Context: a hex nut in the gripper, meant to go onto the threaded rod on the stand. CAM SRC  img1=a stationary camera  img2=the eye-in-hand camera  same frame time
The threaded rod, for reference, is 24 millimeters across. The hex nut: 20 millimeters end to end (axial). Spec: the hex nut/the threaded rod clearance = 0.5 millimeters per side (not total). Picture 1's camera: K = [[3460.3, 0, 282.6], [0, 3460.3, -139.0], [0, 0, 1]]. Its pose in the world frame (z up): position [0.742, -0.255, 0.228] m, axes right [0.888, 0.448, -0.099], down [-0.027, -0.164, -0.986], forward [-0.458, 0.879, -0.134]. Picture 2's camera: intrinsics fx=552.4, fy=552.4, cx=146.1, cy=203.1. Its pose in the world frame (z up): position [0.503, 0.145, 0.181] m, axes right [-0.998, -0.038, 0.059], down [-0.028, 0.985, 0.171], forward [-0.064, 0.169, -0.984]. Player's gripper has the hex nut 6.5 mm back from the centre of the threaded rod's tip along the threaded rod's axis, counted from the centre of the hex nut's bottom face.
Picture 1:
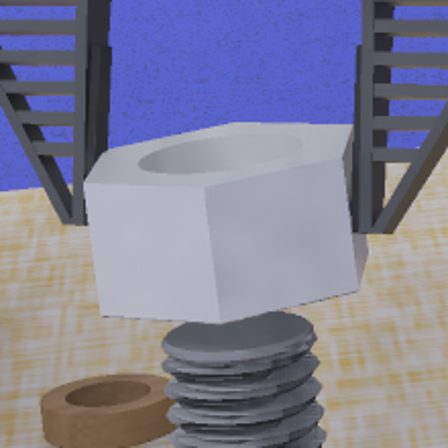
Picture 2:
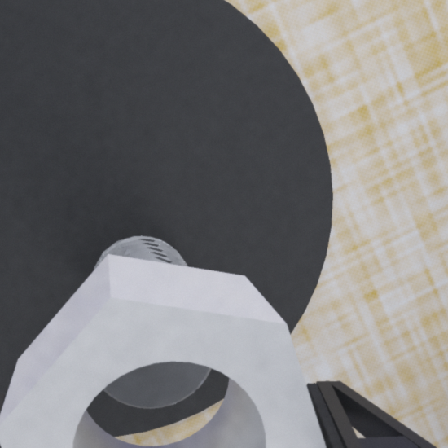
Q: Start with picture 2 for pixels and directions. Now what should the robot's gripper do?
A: Move the hex nut 1.7 mm closer to the camera. Then push it straight on.
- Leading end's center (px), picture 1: [237, 285]
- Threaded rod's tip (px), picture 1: [237, 330]
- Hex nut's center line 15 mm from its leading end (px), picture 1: [224, 188]
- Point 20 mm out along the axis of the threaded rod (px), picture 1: [223, 201]
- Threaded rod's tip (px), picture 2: [151, 349]
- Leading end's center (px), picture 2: [154, 376]
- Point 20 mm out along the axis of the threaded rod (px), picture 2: [161, 411]
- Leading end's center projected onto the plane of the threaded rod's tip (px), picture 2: [152, 358]
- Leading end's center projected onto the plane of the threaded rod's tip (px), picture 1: [241, 327]
